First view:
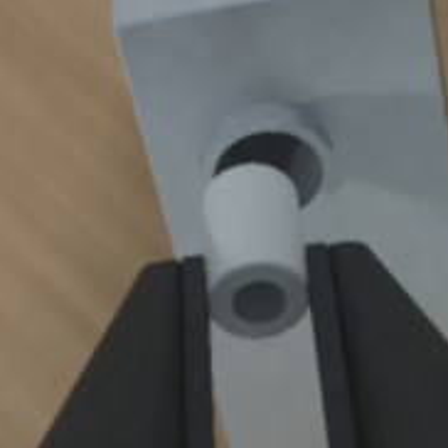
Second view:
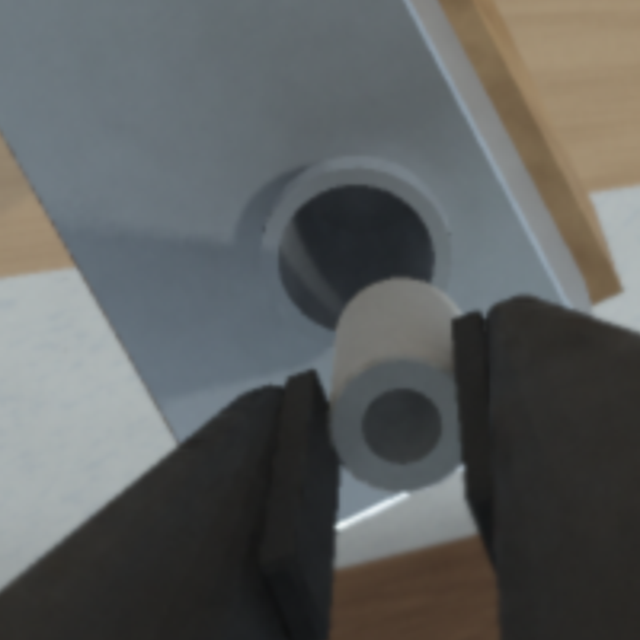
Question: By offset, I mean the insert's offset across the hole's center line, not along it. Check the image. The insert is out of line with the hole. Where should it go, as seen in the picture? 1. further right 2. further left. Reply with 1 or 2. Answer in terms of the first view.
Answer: 1
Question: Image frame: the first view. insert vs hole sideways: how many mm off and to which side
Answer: 2.2 mm, left
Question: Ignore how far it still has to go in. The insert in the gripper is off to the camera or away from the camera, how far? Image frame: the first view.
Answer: To the camera, 4.2 mm.
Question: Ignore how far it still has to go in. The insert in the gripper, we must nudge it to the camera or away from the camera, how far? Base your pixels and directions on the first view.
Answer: Away from the camera, 4.2 mm.
